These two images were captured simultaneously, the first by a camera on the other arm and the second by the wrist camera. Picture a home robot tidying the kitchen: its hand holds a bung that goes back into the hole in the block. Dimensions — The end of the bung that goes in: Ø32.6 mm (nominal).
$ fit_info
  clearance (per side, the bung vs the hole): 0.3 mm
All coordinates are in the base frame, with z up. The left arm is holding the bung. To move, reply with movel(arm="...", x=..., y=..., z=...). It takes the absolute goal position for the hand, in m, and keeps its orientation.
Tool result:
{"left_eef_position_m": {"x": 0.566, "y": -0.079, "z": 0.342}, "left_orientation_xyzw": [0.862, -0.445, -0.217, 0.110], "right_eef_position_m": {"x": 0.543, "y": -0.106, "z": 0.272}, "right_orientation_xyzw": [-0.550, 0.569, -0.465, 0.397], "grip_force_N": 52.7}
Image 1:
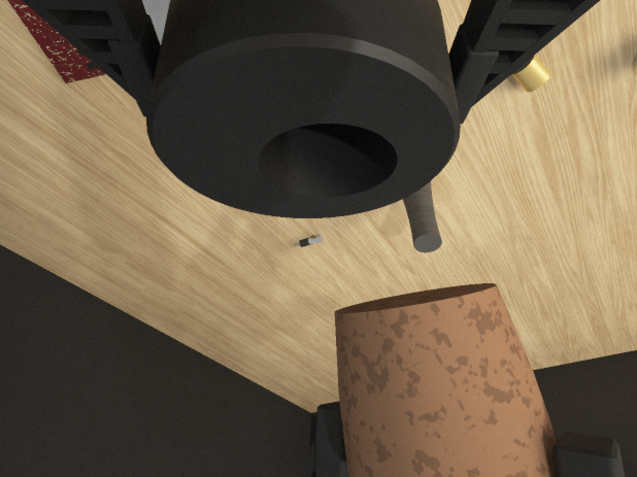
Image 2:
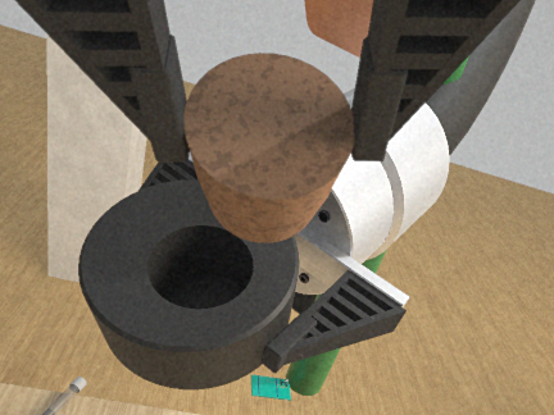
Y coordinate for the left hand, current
-0.079
